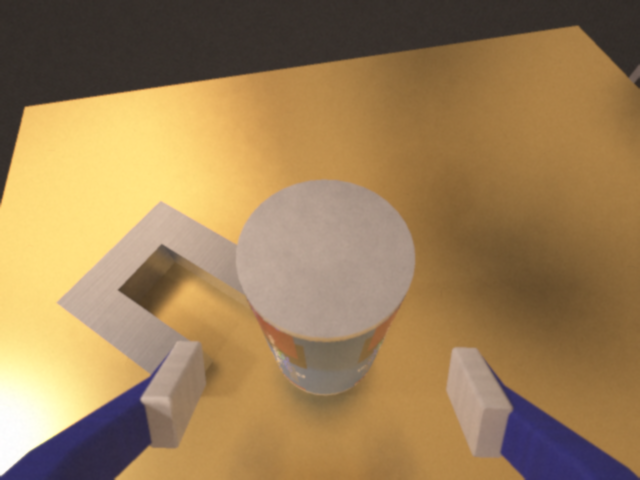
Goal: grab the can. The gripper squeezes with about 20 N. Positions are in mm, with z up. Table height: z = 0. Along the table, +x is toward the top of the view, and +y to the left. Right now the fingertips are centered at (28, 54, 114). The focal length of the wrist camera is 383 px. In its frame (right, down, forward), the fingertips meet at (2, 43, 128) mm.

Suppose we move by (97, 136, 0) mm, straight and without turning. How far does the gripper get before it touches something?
About 22 mm

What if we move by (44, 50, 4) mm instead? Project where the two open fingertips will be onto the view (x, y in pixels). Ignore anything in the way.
(89, 244) and (301, 247)

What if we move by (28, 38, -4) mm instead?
(119, 291) and (332, 295)

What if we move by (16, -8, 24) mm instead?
(215, 290) and (487, 296)

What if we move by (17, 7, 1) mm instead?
(189, 313) and (420, 318)

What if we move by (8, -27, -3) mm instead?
(286, 342) and (520, 347)

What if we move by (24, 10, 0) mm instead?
(186, 296) and (408, 301)

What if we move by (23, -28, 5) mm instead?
(288, 294) and (521, 299)
